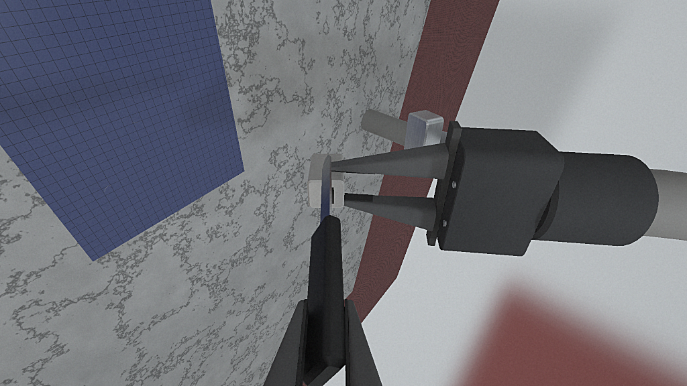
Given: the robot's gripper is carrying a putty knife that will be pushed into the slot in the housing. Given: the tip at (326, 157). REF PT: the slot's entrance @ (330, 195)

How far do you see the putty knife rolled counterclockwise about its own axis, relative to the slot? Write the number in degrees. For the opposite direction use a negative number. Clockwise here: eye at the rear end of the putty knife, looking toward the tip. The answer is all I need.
-29

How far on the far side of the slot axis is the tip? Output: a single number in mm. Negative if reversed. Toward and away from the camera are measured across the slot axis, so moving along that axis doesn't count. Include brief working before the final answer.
Tip at (326, 157), slot at (330, 195)
Gap along the axis ≈ 0.2 mm
Pushed straight in, it lands at (326, 157)
Its miss has a component of 38.3 px closer to the camera
Scale that way ≈ 1.21 px/mm
Offset = 38.3 / 1.21 = 31.7 mm
=> -31.7

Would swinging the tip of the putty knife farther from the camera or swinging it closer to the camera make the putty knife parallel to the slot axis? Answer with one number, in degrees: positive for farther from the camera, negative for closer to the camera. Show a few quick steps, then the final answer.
If it were straight, the putty knife would be seen about 27° from end-on
It's seen about 29° from end-on
Its rear end leans 29 - 27 = 2° farther from the camera, so its tip points closer to the camera
=> 2

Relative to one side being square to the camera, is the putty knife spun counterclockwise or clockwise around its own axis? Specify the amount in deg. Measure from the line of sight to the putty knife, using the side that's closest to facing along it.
clockwise, 27 degrees

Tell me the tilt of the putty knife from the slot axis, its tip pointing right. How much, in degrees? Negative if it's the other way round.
-1

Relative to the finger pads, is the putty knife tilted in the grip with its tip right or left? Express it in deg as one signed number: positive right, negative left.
-1

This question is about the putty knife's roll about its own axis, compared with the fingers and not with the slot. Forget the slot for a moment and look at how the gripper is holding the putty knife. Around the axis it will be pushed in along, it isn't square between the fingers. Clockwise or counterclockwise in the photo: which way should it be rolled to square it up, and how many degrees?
counterclockwise, 29 degrees

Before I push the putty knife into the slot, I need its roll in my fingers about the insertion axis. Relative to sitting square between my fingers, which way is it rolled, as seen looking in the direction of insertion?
Clockwise
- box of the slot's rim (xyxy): [327, 187, 334, 203]
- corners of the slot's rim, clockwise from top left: (327, 187), (333, 187), (334, 203), (327, 203)
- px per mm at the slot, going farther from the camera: 1.1
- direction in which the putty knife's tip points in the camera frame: [-0.04, -0.58, 0.82]
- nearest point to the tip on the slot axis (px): (330, 195)
